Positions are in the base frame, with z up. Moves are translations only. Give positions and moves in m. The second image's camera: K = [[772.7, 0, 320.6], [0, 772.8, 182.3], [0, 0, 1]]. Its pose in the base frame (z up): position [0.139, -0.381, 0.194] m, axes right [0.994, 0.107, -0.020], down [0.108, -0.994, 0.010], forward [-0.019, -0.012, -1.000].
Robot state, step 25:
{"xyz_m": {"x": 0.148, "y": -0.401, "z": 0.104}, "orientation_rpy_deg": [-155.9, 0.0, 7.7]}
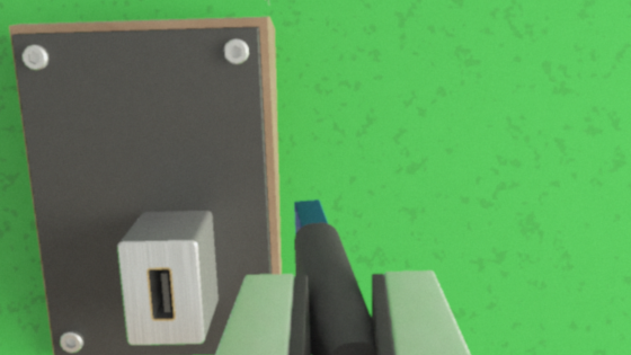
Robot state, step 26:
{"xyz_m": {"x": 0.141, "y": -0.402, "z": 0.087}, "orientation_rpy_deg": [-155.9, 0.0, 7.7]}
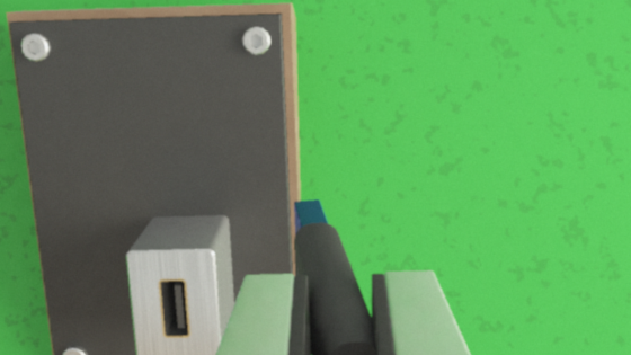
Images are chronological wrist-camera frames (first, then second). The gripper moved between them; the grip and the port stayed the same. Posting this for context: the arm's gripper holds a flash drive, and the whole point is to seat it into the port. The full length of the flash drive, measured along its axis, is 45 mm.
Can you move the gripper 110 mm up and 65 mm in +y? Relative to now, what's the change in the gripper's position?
{"x": 0.000, "y": 0.065, "z": 0.110}

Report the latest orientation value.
[-155.9, 0.0, 7.7]

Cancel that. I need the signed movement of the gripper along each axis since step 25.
{"x": -0.007, "y": -0.001, "z": -0.017}
